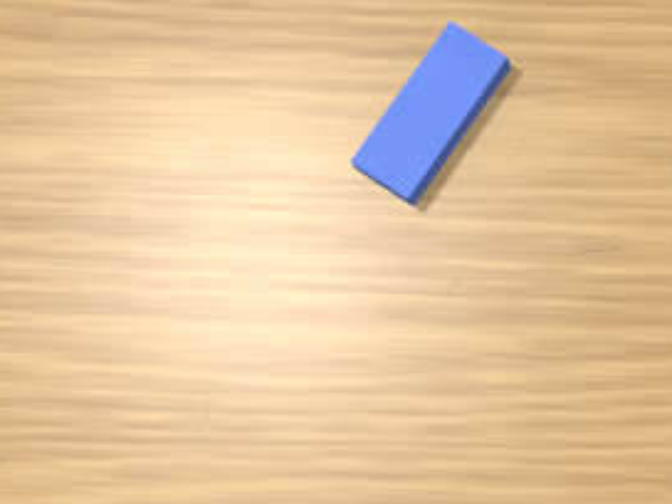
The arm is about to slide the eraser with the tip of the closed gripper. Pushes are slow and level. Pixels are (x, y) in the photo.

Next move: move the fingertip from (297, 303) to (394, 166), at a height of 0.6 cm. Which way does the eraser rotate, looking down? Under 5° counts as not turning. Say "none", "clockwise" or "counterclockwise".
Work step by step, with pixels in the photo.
In the photo, it goes mostly up.
The center of mass is at (432, 113).
The push's line passes through the center of mass.
Pushing up, through the center of mass, slides it with almost no turn.
Answer: none
